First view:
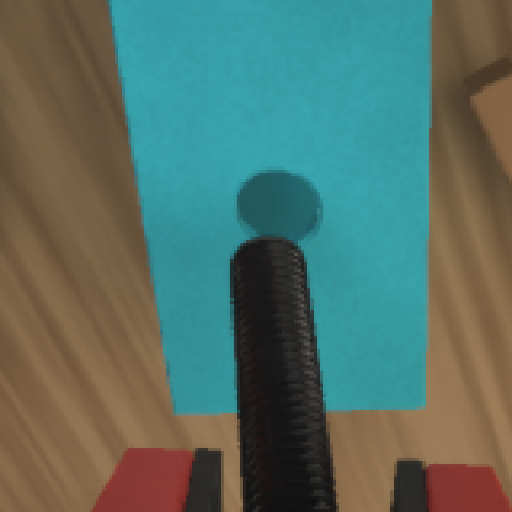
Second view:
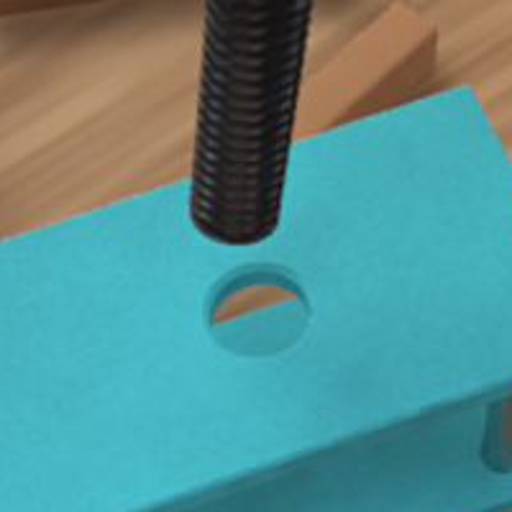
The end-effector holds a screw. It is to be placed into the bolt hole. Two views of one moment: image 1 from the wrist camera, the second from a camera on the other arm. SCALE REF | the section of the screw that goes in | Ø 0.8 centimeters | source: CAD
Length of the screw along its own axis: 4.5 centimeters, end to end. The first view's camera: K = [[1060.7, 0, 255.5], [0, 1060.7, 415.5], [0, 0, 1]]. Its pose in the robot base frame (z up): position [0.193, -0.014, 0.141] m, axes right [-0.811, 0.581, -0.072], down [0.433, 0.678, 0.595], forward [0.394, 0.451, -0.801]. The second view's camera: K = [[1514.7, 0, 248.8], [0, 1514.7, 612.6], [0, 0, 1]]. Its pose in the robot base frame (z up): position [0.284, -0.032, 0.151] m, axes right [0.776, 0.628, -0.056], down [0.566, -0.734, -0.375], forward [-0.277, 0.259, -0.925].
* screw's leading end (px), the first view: (267, 263)
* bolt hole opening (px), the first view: (276, 212)
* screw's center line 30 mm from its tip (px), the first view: (289, 496)
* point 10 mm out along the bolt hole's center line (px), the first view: (270, 253)
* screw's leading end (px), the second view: (233, 215)
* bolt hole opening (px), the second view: (259, 310)
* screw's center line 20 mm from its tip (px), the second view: (258, 11)
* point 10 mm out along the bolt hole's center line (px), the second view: (254, 246)
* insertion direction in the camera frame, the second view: [0.06, 0.38, 0.93]
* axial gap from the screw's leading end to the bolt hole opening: 15.1 mm
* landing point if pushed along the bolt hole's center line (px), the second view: (244, 314)
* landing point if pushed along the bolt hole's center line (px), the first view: (276, 199)

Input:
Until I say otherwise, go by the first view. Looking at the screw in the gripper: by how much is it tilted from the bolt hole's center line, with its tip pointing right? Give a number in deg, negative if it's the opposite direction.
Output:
-8

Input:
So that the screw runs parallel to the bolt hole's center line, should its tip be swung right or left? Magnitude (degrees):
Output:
right, 8°

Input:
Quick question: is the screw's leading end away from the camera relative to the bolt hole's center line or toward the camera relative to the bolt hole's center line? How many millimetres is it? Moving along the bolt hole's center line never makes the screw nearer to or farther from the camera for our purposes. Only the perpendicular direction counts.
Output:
toward, 1.5 mm

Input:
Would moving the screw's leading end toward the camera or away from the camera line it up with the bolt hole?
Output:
away

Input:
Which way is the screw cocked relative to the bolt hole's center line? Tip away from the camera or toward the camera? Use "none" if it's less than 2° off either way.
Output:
toward

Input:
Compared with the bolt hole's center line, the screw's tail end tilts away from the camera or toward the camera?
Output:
away

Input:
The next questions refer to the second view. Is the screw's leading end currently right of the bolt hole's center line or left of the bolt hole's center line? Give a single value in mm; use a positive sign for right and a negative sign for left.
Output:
-1.5

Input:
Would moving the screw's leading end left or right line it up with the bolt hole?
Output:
right
